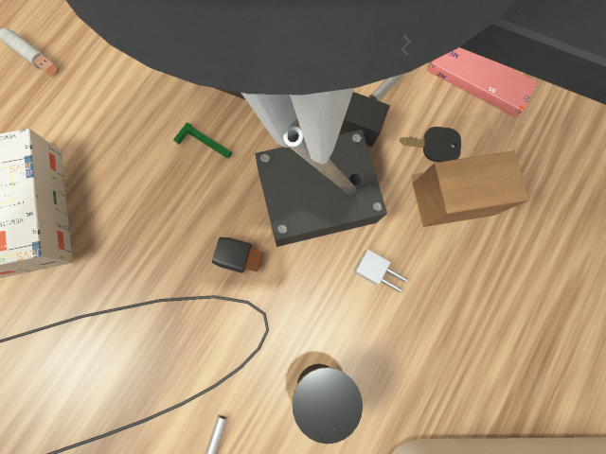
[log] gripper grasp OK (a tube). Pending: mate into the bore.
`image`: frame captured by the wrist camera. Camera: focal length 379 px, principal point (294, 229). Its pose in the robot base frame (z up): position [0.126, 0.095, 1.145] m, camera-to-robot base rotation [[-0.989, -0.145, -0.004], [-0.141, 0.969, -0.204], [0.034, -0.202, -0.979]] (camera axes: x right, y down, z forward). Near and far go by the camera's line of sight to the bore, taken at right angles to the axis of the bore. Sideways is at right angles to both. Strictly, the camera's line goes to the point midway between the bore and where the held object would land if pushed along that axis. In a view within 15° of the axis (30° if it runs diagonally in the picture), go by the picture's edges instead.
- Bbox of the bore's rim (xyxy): [349, 173, 361, 184]
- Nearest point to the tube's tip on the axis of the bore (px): (356, 177)
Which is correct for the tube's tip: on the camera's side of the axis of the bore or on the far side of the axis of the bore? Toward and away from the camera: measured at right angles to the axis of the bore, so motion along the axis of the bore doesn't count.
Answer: Camera's side
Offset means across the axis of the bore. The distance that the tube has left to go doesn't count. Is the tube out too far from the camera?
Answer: No
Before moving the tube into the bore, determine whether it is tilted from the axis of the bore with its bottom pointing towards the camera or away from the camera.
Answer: Away
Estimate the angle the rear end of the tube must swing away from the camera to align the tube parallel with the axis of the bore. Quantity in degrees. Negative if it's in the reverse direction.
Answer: 18
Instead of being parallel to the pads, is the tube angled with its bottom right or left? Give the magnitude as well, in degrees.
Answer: Right, 6°
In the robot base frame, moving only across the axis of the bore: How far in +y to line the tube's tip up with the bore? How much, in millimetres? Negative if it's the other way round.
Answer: -8
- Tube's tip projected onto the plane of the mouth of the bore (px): (349, 190)
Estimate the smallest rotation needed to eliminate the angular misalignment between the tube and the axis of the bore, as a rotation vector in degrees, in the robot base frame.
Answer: [12, -17, 0]
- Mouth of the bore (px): (355, 179)
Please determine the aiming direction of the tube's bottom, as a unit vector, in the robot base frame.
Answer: [-0.28, -0.21, -0.94]
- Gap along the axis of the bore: 3 mm
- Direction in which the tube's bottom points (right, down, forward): [0.28, 0.02, 0.96]
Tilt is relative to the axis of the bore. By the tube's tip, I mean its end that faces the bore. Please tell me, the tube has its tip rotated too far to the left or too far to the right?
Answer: Too far to the right.
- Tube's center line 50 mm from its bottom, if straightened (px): (368, 159)
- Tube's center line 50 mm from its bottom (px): (337, 177)
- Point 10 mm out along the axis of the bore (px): (358, 173)
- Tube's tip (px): (350, 189)
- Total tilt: 21°
